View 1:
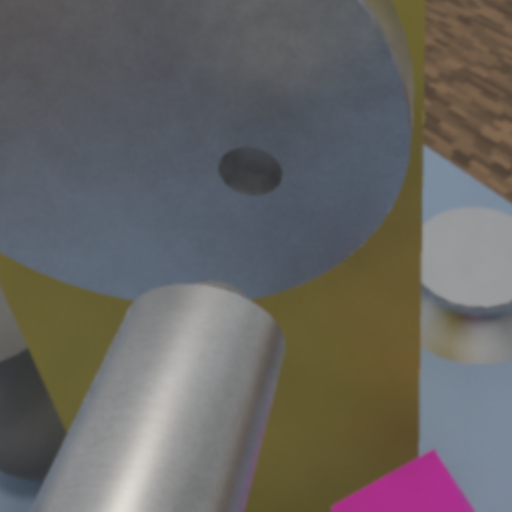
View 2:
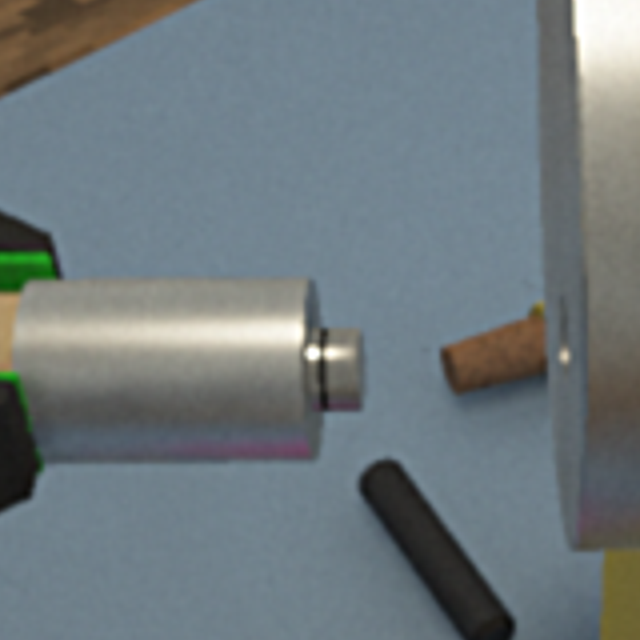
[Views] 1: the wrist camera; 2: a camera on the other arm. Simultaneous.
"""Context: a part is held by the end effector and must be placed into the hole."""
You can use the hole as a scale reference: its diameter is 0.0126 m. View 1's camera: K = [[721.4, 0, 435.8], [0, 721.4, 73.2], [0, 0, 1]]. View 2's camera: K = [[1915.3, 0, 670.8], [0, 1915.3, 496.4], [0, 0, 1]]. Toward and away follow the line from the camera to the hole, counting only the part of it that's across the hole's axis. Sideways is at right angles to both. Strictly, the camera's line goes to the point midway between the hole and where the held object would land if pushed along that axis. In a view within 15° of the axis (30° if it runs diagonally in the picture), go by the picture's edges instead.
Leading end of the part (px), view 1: [218, 303]
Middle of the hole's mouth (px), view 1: [250, 171]
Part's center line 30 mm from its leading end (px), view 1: [151, 485]
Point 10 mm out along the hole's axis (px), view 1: [238, 207]
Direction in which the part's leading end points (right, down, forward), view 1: [0.05, -0.56, 0.83]
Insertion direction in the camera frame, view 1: [0.00, -0.54, 0.84]
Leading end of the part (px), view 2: [361, 369]
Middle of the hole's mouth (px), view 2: [564, 338]
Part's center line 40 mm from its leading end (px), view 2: [72, 372]
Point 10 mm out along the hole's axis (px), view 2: [493, 340]
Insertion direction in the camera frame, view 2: [0.99, -0.04, 0.11]
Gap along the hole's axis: 28 mm
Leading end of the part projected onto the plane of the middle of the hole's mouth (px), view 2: [563, 363]
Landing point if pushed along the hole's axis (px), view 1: [254, 189]
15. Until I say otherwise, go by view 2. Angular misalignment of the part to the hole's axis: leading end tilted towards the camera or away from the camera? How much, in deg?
Towards, 3°
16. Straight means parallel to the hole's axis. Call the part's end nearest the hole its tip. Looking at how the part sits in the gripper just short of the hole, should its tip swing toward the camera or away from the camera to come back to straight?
Its tip should swing 3° away from the camera.
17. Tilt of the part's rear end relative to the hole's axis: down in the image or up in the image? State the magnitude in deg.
Up, 1°
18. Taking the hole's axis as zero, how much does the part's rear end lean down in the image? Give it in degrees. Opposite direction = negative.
-1
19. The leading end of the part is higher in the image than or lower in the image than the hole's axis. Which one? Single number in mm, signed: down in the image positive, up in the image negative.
4
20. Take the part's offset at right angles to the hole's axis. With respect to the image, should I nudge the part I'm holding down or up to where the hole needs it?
up
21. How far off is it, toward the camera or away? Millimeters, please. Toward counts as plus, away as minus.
-3 mm
